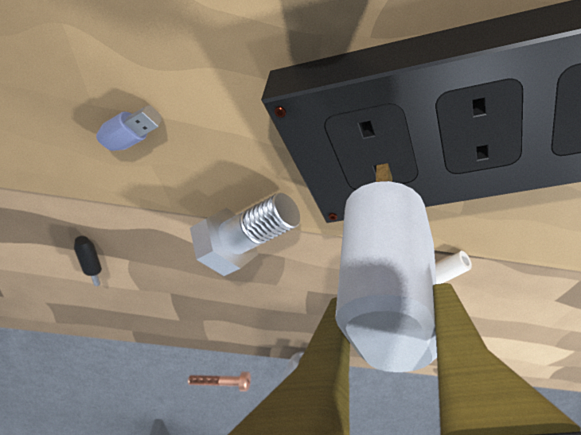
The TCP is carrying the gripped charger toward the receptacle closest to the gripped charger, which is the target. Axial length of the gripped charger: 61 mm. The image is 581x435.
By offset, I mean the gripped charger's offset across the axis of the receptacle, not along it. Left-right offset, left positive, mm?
-7.3 mm
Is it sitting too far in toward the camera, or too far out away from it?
Too far in toward the camera
